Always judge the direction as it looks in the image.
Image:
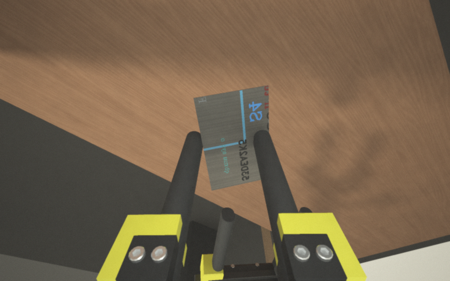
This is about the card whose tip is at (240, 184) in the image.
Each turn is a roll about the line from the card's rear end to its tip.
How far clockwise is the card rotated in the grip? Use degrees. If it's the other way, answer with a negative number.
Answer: -11
